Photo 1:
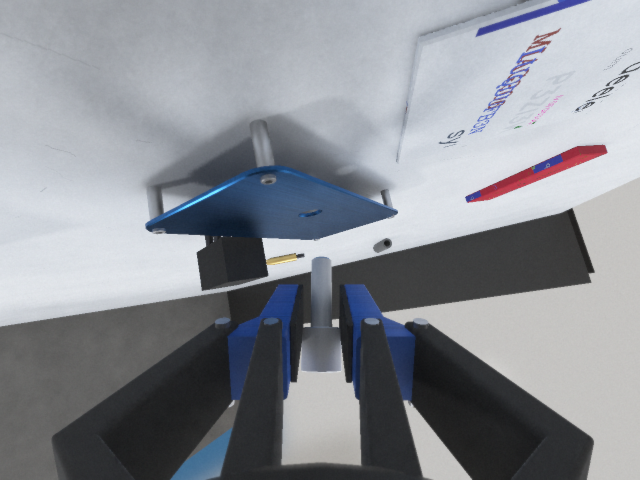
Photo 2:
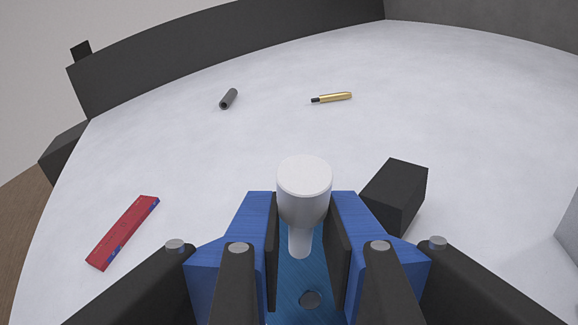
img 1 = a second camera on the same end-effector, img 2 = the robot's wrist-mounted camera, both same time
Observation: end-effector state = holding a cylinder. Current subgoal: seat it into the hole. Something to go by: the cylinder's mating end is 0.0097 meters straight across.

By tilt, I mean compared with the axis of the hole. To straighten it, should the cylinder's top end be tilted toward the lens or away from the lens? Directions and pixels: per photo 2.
Away from the lens, 14 degrees.

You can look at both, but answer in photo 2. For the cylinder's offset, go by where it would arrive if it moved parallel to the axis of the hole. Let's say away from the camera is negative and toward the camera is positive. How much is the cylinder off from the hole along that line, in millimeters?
-14.8 mm

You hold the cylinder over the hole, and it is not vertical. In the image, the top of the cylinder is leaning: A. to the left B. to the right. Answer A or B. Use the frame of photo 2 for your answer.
B

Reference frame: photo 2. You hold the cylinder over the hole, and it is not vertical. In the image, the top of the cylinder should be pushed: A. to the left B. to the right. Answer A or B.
A
